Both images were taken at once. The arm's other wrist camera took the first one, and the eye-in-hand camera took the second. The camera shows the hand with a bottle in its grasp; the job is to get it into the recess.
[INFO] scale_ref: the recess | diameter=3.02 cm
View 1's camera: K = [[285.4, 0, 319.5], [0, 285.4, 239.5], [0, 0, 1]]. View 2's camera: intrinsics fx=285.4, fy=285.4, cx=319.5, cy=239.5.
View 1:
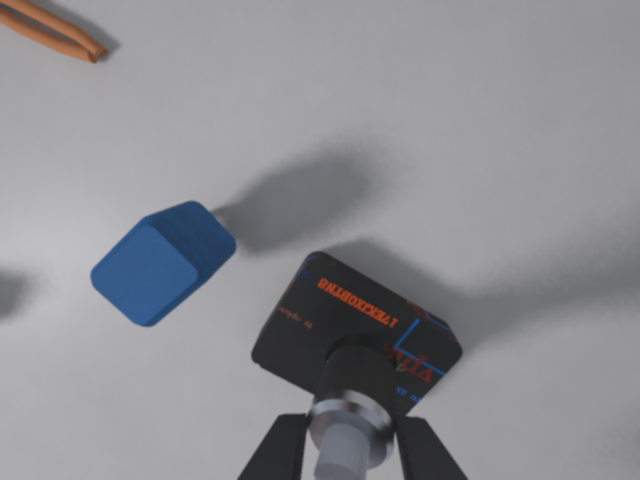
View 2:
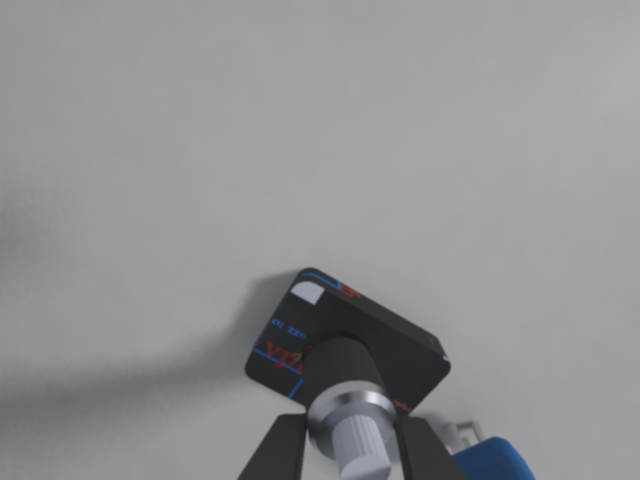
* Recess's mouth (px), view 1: (360, 363)
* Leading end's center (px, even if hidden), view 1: (361, 372)
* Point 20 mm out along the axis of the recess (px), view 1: (364, 404)
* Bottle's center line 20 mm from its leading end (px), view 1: (352, 414)
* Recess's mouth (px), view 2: (336, 360)
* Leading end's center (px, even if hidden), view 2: (336, 364)
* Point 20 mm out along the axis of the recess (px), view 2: (335, 400)
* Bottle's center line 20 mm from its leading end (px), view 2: (347, 406)
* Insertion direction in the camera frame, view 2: [0.07, -0.31, 0.95]
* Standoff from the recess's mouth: 3.7 mm
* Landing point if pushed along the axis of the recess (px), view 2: (336, 358)
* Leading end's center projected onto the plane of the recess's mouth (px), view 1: (360, 365)
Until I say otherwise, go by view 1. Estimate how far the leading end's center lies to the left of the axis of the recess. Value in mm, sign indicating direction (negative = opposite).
0.1
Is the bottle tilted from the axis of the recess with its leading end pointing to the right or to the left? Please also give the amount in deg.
12° right
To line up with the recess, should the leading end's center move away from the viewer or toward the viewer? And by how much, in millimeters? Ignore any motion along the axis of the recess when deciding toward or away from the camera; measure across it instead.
0.9 mm toward
